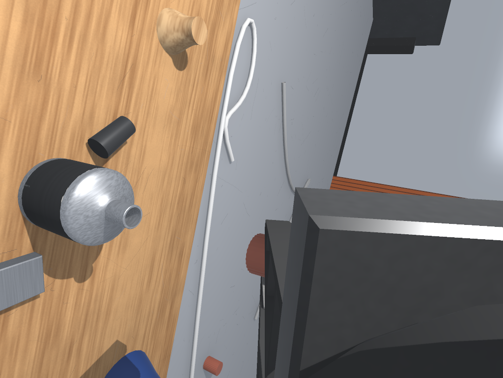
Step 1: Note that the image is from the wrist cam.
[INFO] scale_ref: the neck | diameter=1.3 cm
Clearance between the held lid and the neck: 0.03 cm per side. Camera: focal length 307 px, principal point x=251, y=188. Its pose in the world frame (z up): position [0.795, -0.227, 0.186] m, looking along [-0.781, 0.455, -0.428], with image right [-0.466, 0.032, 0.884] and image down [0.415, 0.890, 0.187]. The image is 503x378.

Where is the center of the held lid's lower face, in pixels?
x=256, y=253
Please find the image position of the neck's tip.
x=133, y=217
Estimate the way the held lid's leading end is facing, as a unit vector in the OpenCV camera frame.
[-0.84, -0.10, 0.53]
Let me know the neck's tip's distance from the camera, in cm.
17.4 cm
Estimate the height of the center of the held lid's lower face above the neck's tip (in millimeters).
73
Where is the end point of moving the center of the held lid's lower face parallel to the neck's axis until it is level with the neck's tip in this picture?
x=133, y=214
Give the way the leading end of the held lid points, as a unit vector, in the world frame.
[-0.07, 0.13, -0.99]
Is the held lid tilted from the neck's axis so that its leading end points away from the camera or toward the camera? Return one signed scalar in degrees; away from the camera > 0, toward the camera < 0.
7.8
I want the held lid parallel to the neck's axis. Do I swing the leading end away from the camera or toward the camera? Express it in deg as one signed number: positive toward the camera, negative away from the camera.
7.8
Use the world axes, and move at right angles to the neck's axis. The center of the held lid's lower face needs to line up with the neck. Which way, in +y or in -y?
+y
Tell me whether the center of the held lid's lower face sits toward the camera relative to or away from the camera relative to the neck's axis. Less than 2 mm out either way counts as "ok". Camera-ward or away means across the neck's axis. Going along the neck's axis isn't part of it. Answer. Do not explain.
ok
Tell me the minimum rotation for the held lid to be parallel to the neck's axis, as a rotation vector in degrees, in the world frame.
[-7, -4, 0]
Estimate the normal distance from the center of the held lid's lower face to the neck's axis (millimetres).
1
